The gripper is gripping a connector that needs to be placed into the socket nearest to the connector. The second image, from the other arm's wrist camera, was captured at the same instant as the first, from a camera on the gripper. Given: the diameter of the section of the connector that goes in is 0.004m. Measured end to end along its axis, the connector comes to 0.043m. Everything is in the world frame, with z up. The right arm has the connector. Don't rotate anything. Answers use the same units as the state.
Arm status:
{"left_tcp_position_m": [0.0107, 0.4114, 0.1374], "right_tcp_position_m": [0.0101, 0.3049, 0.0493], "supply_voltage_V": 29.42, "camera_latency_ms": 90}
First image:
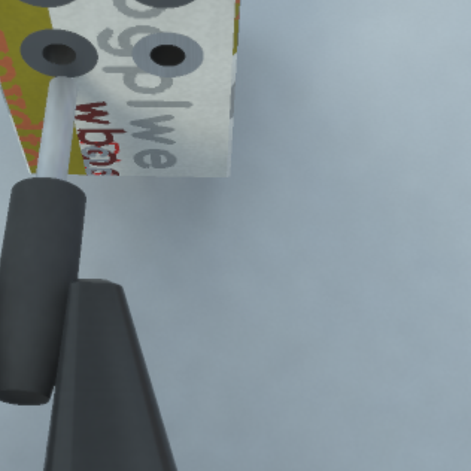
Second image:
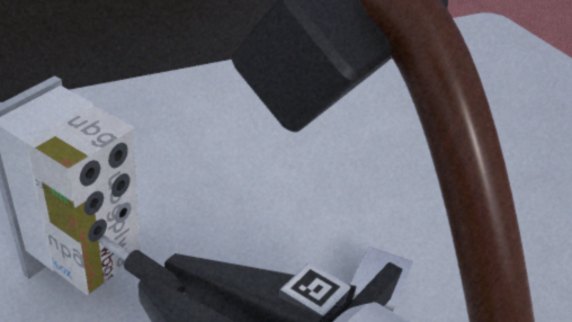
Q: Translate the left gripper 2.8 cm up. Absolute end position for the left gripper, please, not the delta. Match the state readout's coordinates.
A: [0.0107, 0.4114, 0.1654]
